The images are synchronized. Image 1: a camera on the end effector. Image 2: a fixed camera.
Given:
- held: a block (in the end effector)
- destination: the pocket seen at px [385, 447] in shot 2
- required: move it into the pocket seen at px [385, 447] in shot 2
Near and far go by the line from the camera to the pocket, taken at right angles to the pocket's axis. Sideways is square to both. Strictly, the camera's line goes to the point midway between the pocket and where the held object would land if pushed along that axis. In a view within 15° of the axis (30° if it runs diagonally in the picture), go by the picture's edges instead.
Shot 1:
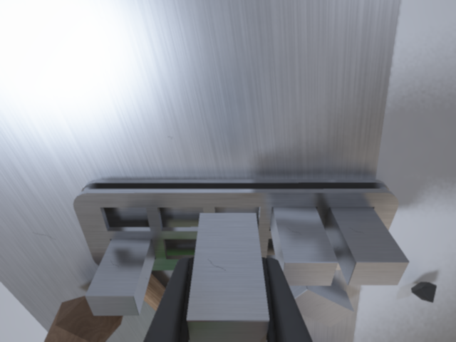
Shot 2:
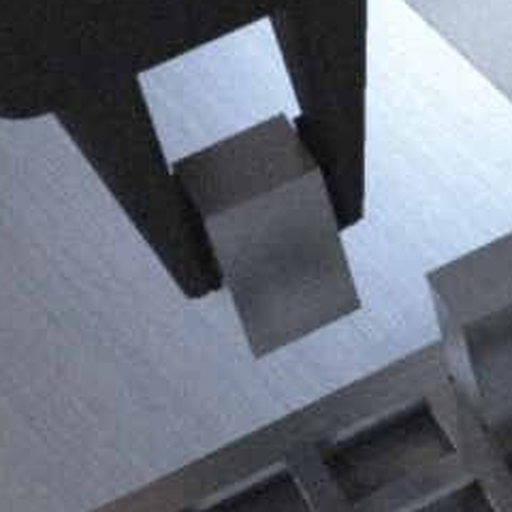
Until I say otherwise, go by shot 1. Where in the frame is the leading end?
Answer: (227, 226)
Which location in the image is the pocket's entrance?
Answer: (237, 219)
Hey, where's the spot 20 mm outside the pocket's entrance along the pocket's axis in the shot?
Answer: (238, 247)
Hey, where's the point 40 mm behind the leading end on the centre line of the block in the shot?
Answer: (227, 320)
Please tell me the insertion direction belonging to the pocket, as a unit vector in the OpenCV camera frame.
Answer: [0.00, -0.53, 0.85]
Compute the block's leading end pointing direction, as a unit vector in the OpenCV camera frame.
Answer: [0.00, -0.54, 0.84]
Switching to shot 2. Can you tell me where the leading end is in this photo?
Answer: (291, 307)
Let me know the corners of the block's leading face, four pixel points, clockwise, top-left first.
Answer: (221, 305), (327, 254), (362, 308), (255, 361)
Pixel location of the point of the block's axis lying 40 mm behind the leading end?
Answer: (249, 180)
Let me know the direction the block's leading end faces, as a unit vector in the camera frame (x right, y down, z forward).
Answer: [0.00, 0.60, 0.80]
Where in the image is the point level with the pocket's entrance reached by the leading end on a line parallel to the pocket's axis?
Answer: (318, 387)
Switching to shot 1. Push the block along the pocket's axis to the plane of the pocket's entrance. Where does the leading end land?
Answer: (227, 188)
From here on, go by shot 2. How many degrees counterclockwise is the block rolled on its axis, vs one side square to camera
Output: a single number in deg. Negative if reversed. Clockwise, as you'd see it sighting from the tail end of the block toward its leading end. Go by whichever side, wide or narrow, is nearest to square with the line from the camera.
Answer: 10
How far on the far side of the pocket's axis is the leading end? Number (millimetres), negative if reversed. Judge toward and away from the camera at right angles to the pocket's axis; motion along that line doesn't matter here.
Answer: 19.4
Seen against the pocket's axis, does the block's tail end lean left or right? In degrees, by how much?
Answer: 0°
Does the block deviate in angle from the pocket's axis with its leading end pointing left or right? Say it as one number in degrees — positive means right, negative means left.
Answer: 0
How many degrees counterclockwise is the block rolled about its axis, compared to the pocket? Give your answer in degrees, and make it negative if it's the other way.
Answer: 0
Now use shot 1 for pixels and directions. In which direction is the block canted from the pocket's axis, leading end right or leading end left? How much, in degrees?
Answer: 0°
